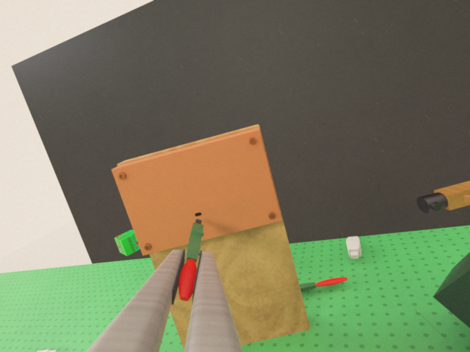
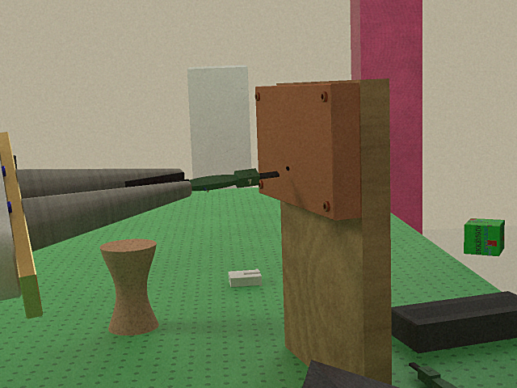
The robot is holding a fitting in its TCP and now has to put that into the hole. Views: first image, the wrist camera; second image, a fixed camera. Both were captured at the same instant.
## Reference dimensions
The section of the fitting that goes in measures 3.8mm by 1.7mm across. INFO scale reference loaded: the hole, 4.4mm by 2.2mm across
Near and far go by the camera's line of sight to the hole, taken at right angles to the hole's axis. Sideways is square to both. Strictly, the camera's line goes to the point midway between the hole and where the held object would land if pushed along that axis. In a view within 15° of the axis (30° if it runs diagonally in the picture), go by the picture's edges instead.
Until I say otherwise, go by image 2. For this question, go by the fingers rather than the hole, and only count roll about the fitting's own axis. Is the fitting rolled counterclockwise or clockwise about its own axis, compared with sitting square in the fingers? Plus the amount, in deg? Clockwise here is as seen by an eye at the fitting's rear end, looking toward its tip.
Can't tell exactly from this view: probably between 39.0 degrees clockwise and 0.0 degrees. A closer look or another angle would help.
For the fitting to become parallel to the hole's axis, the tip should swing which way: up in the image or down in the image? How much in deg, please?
down, 2.4 degrees
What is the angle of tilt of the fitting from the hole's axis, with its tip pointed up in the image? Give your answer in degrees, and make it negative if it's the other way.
2.4
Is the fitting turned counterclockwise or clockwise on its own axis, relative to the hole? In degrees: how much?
Unclear from this view: probably between 48.0 degrees clockwise and 9.0 degrees clockwise. I'd look again from closer, or from another side.
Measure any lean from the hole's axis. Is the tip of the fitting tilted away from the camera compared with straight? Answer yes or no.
yes
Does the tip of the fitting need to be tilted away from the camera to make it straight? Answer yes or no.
no
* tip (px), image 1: (198,220)
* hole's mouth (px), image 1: (198,214)
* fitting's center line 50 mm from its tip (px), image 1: (191,262)
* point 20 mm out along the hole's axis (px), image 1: (193,226)
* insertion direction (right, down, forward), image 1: [0.01, -0.22, 0.98]
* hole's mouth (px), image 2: (287,168)
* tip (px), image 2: (278,173)
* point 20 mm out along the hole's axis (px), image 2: (250,171)
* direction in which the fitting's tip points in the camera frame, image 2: [0.92, -0.13, 0.37]
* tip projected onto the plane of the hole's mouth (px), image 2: (288,173)
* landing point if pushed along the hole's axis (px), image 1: (199,217)
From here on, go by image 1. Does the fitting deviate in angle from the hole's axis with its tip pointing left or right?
left
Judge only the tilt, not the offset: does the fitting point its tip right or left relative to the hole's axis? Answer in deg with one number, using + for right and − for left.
-3.4
